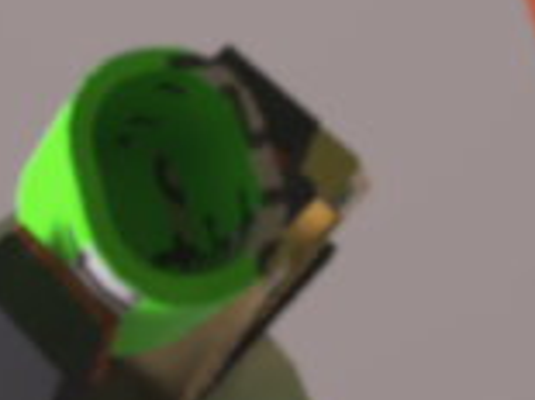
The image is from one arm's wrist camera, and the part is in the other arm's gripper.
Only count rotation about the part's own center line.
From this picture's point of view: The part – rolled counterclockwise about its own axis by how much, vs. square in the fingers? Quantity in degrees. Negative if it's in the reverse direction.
-28.5
